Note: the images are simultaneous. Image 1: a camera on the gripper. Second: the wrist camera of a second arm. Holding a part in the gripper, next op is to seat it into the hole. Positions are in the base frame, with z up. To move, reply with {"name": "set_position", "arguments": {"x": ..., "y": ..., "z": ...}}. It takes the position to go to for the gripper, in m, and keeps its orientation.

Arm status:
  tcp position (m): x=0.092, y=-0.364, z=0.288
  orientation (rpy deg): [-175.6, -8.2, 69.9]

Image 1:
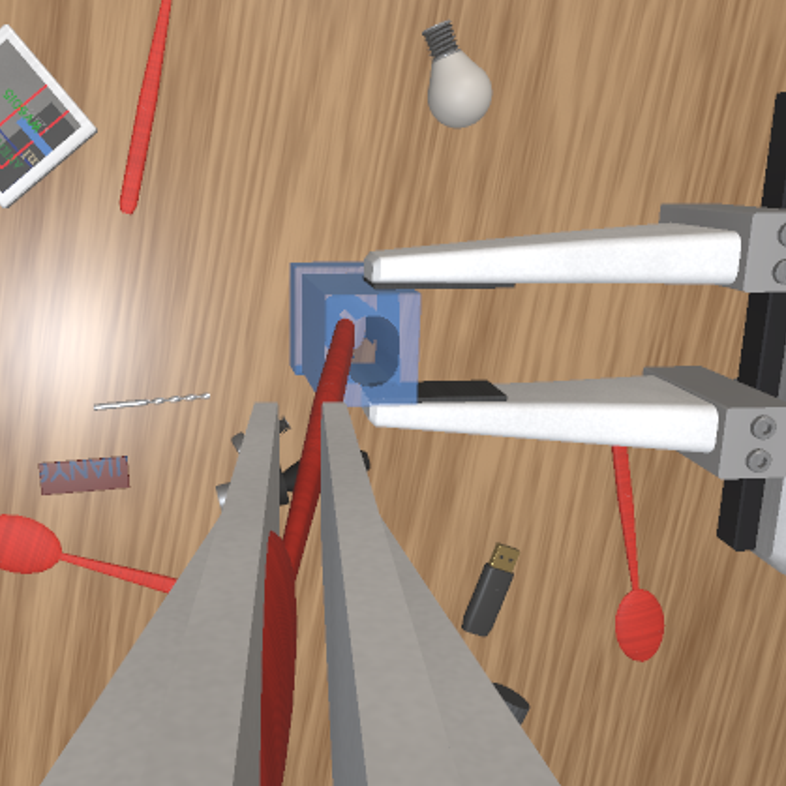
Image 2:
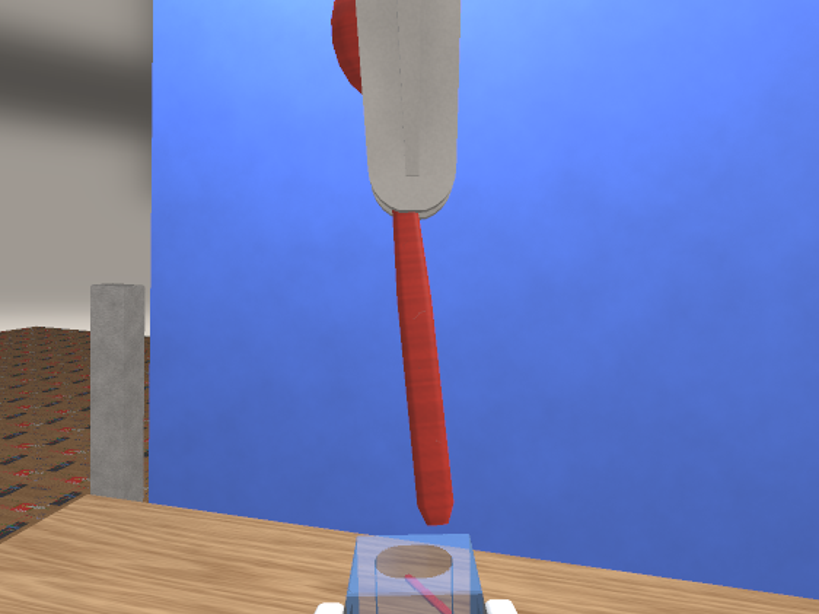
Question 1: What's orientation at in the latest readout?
[-175.6, -8.2, 69.9]

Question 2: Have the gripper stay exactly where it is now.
{"name": "set_position", "arguments": {"x": 0.092, "y": -0.364, "z": 0.288}}
